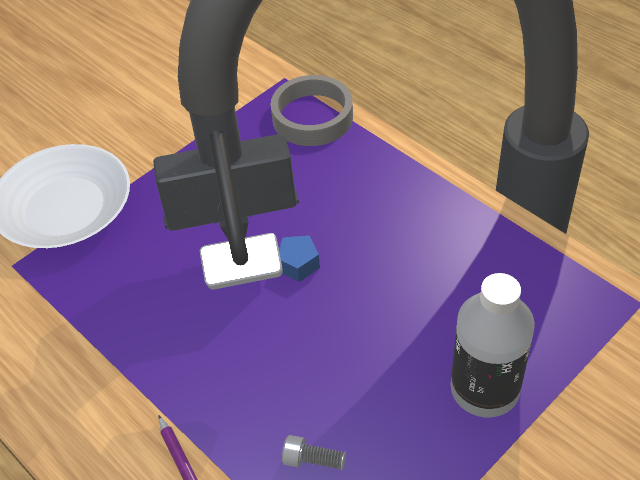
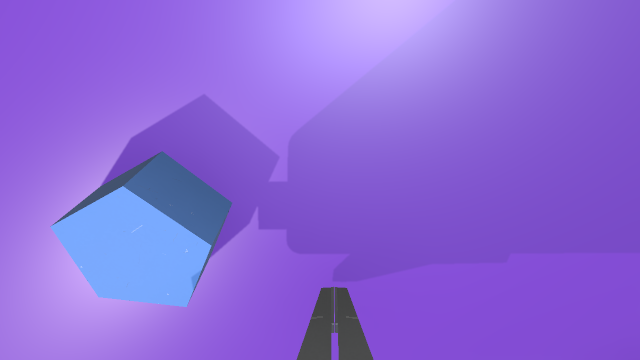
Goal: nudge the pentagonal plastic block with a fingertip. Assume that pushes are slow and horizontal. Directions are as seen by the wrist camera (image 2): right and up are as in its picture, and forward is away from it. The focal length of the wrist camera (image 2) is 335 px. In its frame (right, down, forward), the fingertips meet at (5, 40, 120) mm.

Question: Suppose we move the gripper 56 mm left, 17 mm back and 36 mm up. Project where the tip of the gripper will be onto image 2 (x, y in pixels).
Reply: (153, 192)

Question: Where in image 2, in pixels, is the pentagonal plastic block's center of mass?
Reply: (153, 232)

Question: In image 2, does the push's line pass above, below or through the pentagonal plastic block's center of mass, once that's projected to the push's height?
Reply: Above it

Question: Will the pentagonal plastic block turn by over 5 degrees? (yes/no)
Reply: yes
